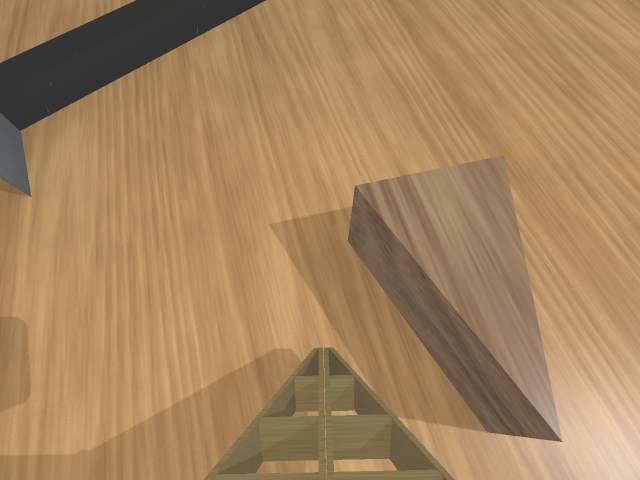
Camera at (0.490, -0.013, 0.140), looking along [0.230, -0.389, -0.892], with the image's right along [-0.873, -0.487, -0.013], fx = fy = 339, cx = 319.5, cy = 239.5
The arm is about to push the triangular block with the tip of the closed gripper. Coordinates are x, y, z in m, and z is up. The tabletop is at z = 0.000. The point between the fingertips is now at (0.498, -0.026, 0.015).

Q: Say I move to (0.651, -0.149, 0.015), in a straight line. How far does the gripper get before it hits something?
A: All the way

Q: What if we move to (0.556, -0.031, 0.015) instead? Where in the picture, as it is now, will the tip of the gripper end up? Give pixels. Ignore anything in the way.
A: (201, 275)

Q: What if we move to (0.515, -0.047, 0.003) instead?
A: (313, 299)

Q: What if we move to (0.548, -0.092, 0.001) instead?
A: (299, 191)

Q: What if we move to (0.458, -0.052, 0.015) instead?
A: (460, 352)

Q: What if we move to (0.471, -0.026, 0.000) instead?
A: (389, 404)
